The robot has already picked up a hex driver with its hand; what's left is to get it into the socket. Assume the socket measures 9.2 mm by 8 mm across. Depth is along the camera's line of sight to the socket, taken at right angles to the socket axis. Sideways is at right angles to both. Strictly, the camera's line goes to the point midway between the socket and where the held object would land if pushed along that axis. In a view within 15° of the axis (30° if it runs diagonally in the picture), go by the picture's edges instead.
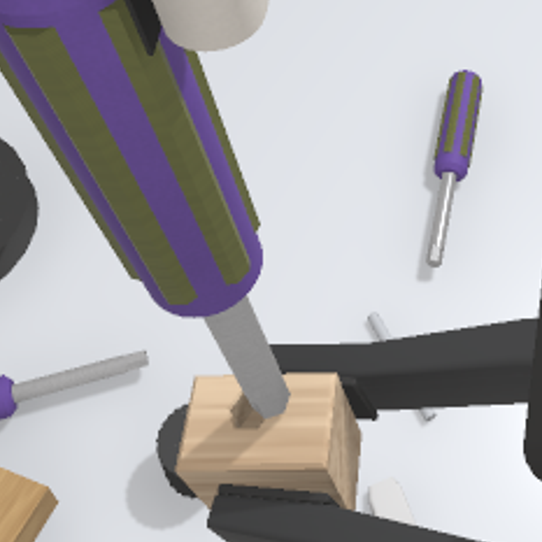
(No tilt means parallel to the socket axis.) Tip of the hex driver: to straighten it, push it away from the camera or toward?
Toward
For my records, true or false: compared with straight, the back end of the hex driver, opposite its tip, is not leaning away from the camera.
True
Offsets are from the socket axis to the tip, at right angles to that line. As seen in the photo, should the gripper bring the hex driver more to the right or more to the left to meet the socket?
It should bring it more to the left.
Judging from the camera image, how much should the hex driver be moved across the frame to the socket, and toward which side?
4.9 mm toward the left
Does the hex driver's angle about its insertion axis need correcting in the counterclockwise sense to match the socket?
No.
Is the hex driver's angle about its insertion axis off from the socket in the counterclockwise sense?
Yes.
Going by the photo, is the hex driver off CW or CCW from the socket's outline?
It's off 20° CCW.
